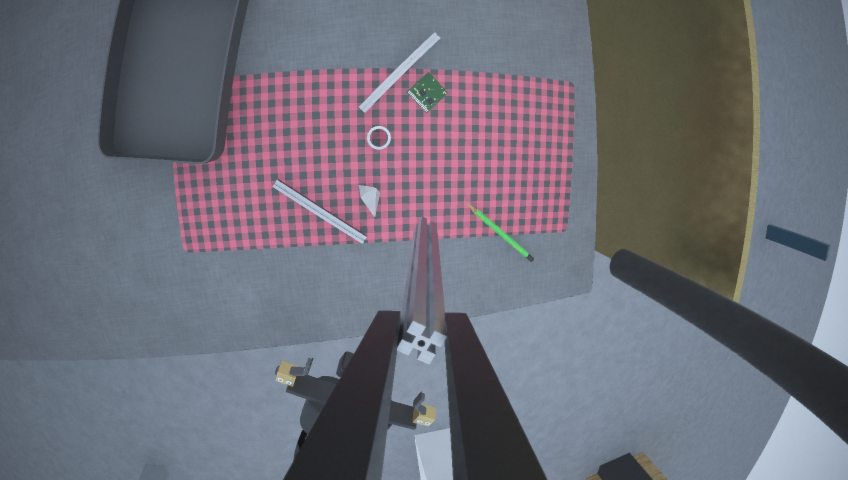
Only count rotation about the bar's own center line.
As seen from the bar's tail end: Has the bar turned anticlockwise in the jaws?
No
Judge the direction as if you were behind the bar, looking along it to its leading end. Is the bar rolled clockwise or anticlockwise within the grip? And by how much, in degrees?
Clockwise, 26 deg
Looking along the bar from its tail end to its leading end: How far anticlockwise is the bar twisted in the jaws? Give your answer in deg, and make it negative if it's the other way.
-26
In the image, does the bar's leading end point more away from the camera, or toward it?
Away
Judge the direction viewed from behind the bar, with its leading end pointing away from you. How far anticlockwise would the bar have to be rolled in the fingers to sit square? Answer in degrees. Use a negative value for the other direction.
26
